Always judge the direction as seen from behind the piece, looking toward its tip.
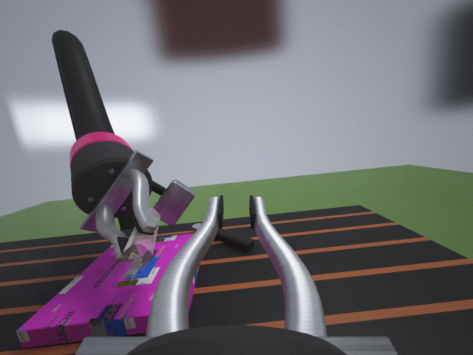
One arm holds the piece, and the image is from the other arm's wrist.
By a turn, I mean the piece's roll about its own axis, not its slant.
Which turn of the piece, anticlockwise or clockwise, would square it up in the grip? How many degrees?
Clockwise, 16°
